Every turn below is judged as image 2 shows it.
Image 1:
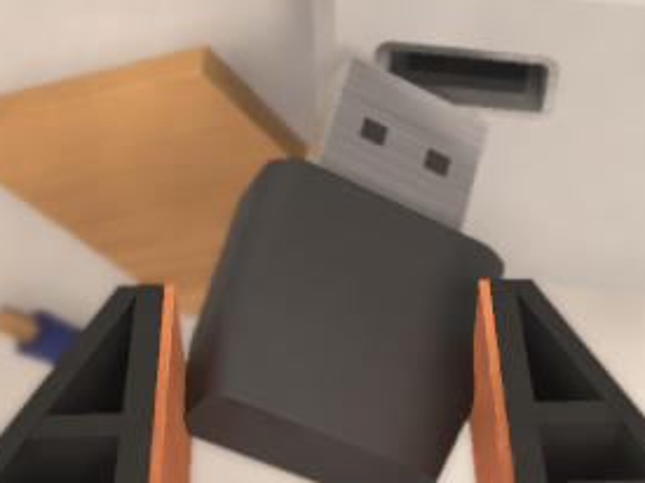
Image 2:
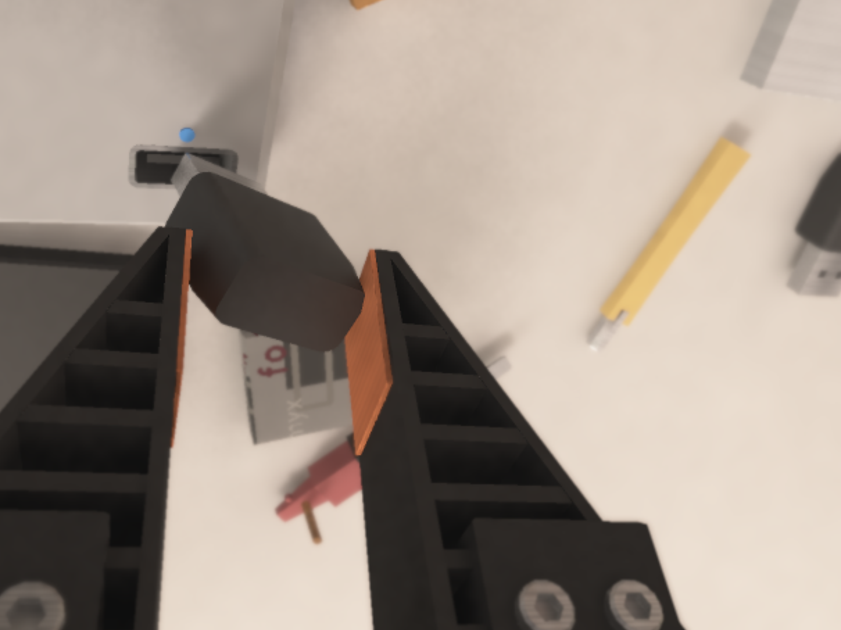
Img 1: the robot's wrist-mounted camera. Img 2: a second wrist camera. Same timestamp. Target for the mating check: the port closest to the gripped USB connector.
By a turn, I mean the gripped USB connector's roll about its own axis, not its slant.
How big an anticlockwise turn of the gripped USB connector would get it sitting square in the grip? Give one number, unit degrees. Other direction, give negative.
23
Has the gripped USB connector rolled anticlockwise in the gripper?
no
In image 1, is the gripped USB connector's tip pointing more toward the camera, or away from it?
away
